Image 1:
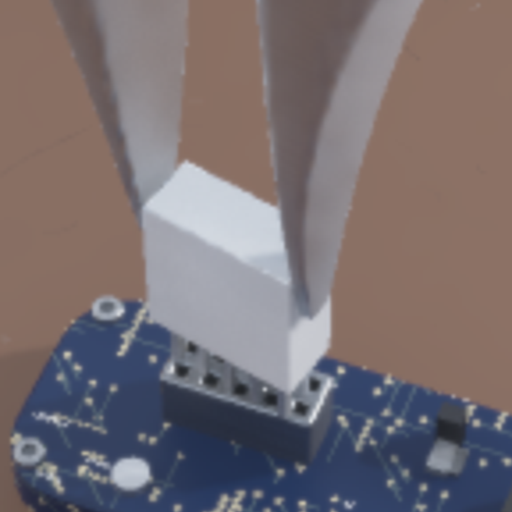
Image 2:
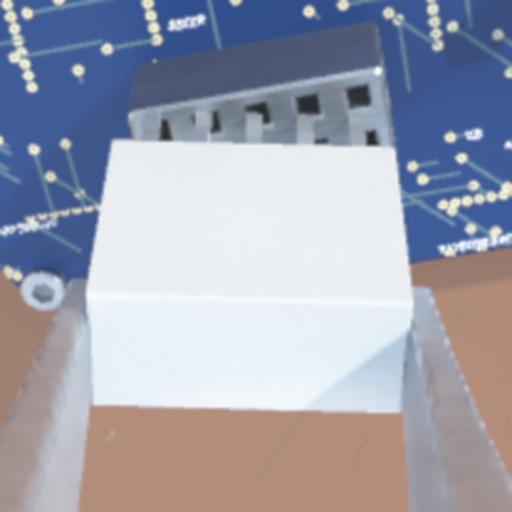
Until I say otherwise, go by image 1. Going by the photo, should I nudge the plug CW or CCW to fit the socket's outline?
Nudge it 13° CCW.
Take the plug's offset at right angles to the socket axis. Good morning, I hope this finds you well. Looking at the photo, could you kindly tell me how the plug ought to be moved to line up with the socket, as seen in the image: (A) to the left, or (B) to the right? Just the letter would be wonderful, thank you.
B
